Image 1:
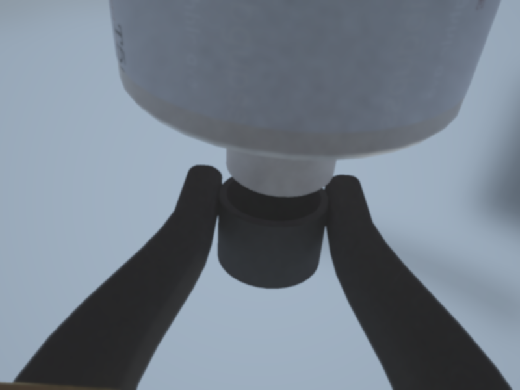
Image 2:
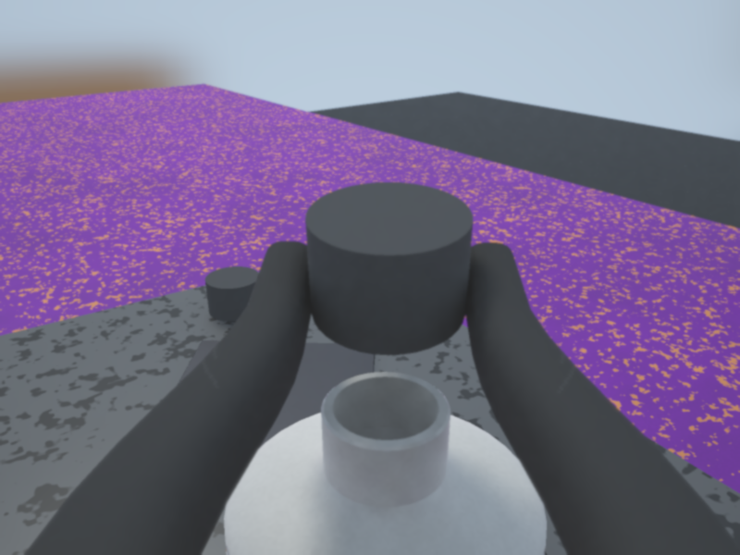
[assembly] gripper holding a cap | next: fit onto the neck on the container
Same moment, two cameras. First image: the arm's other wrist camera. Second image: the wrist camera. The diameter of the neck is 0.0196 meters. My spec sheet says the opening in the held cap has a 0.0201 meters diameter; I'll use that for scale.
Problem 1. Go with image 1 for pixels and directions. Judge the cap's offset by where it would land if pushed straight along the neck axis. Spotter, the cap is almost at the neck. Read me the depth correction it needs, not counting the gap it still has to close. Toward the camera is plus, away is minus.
+7.6 mm
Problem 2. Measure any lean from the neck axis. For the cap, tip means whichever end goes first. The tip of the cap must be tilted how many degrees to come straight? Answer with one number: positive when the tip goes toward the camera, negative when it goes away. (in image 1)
+6°
